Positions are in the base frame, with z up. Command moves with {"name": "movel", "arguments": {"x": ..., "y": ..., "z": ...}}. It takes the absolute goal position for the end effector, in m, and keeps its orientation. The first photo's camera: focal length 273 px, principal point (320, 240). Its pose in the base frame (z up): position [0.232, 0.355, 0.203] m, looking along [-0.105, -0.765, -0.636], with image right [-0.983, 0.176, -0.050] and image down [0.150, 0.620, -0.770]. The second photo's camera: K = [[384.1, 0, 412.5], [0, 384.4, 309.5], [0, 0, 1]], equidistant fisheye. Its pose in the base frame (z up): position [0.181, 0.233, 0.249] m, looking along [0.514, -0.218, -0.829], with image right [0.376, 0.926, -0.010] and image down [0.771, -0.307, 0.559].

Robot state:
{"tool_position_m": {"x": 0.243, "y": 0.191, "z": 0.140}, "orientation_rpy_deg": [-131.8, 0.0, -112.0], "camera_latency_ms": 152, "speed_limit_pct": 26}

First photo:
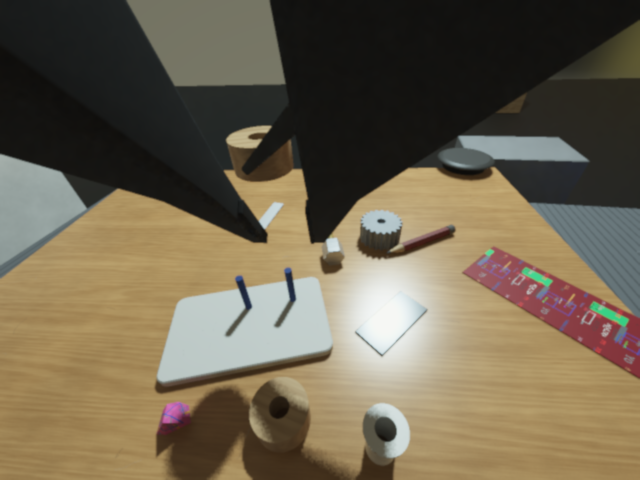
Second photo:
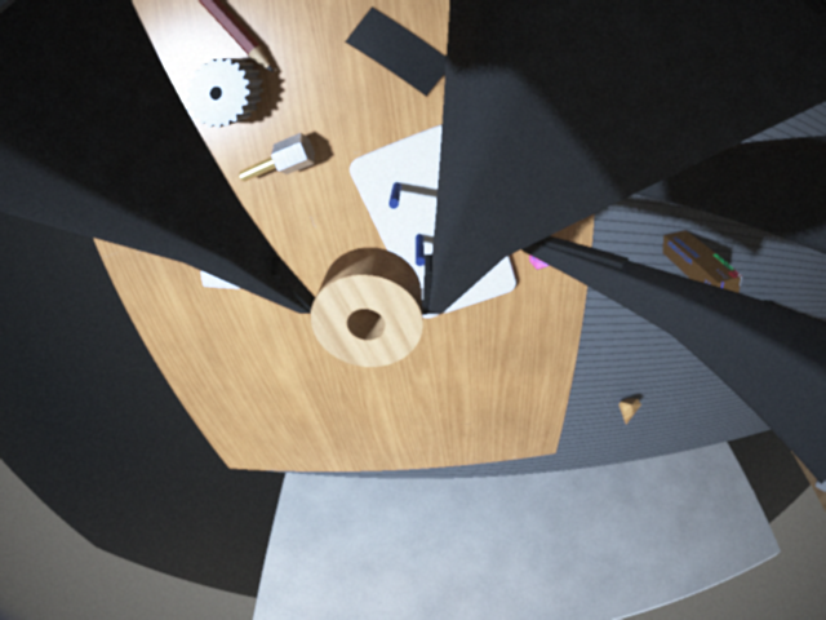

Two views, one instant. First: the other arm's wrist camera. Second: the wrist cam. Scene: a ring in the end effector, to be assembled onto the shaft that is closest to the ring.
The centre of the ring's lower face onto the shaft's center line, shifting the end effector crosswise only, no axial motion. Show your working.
Now at {"x": 0.243, "y": 0.191, "z": 0.140}
Move by {"x": -0.003, "y": 0.005, "z": 0.000}
x: 0.243 - 0.003 = 0.240
y: 0.191 + 0.005 = 0.196
z: 0.140 + 0.000 = 0.140
Answer: {"name": "movel", "arguments": {"x": 0.240, "y": 0.196, "z": 0.140}}
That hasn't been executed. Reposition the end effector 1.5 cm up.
{"name": "movel", "arguments": {"x": 0.243, "y": 0.191, "z": 0.155}}
